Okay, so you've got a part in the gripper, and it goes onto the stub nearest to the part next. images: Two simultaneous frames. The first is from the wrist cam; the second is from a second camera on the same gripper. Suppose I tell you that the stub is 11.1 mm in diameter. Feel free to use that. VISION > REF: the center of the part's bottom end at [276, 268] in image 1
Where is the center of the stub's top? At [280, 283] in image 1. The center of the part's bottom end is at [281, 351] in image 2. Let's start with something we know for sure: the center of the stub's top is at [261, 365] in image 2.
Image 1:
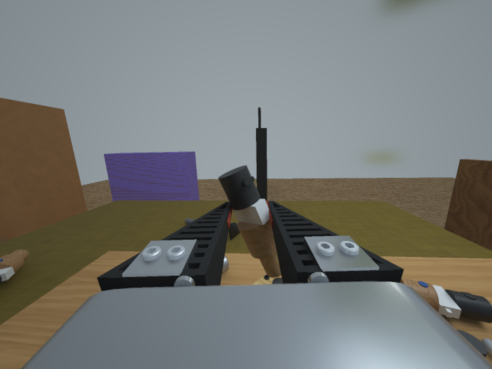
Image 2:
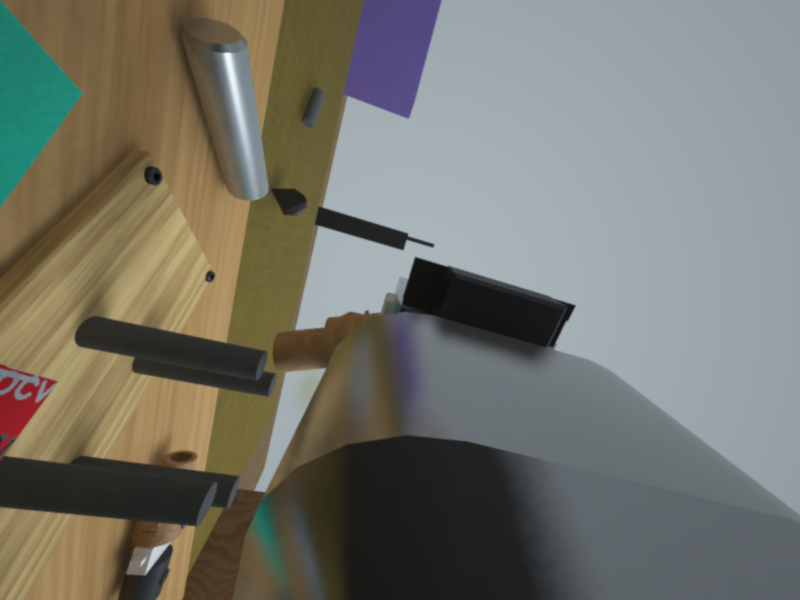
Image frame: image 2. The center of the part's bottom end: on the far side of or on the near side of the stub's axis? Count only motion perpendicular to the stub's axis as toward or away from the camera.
far side
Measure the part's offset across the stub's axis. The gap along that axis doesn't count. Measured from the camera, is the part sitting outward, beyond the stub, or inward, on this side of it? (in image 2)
Outward
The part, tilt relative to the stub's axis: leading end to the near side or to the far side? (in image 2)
far side
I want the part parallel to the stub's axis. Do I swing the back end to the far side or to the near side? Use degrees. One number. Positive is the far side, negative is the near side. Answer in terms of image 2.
14
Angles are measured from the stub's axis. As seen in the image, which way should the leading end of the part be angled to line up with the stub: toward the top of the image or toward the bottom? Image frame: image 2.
top
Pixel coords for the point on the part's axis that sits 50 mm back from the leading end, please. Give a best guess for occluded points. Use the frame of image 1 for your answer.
[250, 212]
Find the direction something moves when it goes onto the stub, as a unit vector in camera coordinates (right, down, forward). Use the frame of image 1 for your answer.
[0.02, 0.98, 0.21]
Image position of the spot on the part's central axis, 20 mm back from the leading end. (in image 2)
[329, 347]
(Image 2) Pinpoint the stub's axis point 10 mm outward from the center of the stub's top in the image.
[288, 370]
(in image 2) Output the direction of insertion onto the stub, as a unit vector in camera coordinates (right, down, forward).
[-0.95, -0.25, -0.18]
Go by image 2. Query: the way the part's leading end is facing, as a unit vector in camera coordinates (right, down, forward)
[-1.00, 0.09, -0.03]
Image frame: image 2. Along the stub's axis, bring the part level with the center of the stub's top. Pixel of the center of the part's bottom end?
[272, 349]
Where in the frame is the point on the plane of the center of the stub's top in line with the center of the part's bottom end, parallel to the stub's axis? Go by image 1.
[276, 272]
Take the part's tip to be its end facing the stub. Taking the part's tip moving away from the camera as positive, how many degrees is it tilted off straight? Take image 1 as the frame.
6°
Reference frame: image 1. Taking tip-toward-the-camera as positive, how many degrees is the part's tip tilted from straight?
-6 degrees
